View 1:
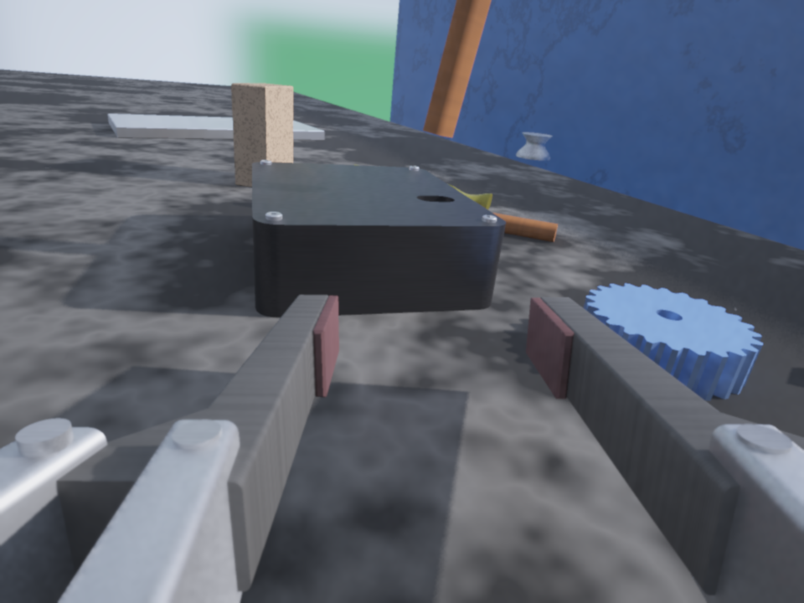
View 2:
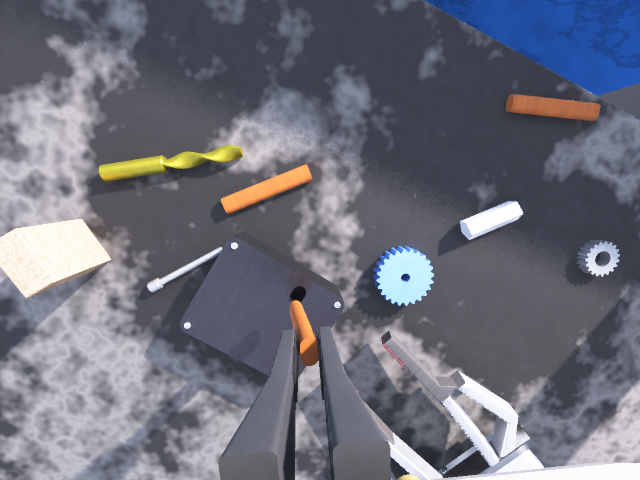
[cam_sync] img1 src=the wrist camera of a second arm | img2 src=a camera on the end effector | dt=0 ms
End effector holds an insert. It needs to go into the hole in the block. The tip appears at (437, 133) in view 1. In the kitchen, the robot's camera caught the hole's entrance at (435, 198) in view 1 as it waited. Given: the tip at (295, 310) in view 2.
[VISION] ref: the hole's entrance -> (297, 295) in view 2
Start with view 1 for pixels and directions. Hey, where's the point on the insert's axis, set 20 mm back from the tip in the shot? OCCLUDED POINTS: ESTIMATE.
(455, 67)
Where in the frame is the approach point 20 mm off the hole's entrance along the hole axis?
(442, 137)
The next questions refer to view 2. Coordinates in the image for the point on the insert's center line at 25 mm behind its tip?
(300, 322)
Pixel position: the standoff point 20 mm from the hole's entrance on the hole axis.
(297, 306)
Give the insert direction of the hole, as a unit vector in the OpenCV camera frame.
[-0.06, -0.17, 0.98]
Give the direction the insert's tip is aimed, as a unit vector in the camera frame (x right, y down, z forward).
[-0.16, -0.04, 0.99]
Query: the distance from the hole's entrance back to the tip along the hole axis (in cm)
2.1
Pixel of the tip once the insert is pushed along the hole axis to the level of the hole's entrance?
(296, 297)
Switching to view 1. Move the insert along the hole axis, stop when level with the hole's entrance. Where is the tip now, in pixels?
(430, 198)
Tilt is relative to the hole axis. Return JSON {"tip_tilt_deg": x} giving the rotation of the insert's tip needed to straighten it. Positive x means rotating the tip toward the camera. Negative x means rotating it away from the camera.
{"tip_tilt_deg": -2}
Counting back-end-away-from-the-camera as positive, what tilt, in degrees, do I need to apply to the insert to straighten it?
-2 degrees
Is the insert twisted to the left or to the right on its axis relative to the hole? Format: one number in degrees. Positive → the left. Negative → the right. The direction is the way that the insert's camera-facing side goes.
-35
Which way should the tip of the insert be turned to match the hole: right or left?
Right
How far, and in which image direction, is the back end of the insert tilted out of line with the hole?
9° to the right
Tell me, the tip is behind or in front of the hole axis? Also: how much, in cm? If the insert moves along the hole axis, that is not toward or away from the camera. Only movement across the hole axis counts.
0.1 cm in front
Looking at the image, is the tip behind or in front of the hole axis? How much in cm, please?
0.1 cm in front
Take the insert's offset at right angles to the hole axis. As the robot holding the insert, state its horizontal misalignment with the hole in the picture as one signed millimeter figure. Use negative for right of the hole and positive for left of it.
+2 mm
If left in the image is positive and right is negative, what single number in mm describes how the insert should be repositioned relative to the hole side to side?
-2 mm
